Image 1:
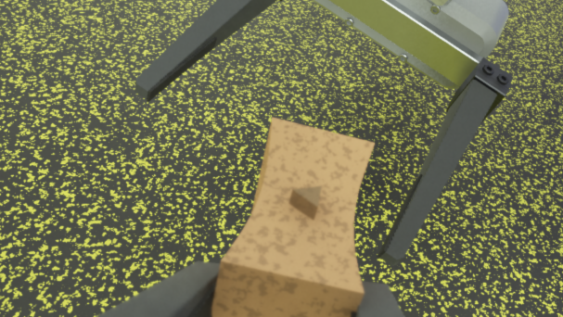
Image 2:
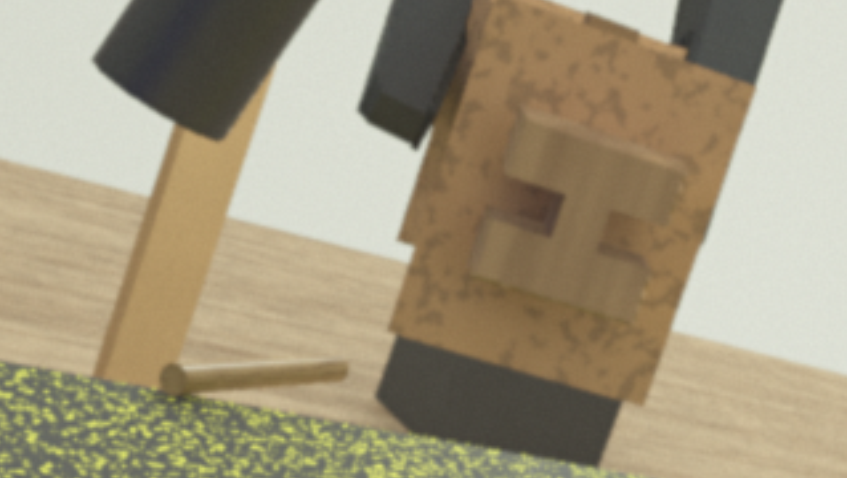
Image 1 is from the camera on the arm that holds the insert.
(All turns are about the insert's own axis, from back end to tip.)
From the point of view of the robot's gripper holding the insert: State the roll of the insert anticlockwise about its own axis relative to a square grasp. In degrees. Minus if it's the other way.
-9
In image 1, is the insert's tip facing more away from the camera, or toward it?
away
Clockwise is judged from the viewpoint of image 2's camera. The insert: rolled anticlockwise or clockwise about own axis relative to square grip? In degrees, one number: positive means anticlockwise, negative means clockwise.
9
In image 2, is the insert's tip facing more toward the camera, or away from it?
toward
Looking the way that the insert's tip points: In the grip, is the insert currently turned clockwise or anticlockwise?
clockwise
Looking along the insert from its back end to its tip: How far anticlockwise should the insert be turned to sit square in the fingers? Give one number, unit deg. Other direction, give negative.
9
